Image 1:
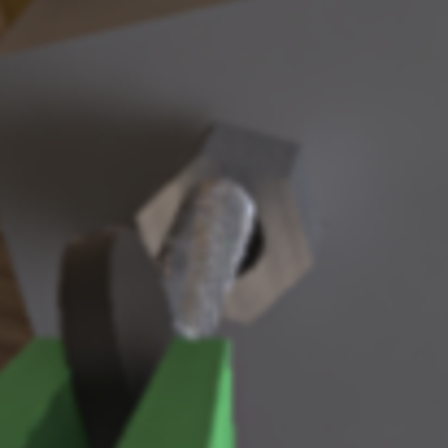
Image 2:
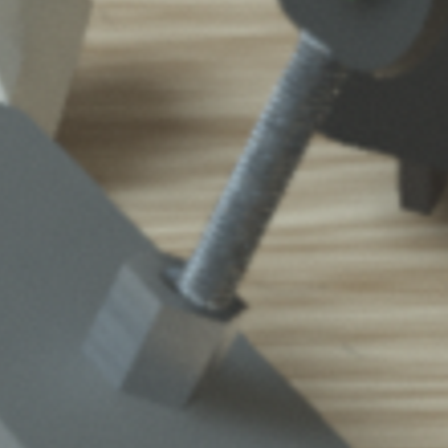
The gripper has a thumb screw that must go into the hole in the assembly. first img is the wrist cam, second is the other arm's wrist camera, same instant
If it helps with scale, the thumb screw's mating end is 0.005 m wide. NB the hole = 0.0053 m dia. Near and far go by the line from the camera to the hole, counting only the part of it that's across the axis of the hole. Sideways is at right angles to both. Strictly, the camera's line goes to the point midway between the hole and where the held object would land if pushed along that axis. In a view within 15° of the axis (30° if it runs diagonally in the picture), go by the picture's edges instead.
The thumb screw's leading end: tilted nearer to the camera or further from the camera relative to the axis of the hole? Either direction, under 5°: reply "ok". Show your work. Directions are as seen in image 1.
If it were straight, the thumb screw would be seen about 18° from end-on
It's seen about 21° from end-on
Its rear end leans 21 - 18 = 3° further from the camera, so its leading end points nearer to the camera
Answer: ok
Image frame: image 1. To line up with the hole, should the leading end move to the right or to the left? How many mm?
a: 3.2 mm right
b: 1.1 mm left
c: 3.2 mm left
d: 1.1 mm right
d
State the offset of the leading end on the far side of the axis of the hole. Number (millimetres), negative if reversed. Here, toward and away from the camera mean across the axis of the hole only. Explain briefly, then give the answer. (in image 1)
Image 1: leading end at [216, 213], hole at [224, 240]
Image 2: leading end at [202, 294], hole at [187, 285]
Let g be the gap along the axis, d the offset away from image 1's camera, and s the offset to the right in image 1
s ≈ -1.1 mm
In image 1 it looks -1.5 mm out along the axis: 0.31 g + 0.95 d + 0.01 s = -1.5
In image 2 it looks -0.2 mm out along the axis: 0.92 g + 0.39 d - 0.09 s = -0.2
Solving: g = 0.4 mm, d = -1.7 mm
Answer: -1.7
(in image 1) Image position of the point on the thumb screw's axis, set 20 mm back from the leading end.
[170, 324]
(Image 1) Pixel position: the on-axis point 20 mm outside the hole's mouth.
[187, 340]
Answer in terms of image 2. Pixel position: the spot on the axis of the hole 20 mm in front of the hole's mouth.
[287, 89]
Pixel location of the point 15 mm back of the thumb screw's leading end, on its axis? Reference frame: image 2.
[277, 145]
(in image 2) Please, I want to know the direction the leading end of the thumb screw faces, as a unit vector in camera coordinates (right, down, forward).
[-0.46, 0.85, 0.25]
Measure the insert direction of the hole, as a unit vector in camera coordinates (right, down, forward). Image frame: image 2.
[-0.47, 0.83, 0.30]
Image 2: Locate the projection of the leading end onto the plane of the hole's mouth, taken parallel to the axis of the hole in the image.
[200, 298]
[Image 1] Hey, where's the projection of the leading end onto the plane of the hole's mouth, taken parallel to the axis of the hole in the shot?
[217, 211]
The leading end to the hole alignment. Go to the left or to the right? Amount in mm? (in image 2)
1.5 mm left
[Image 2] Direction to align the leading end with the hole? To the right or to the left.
Left
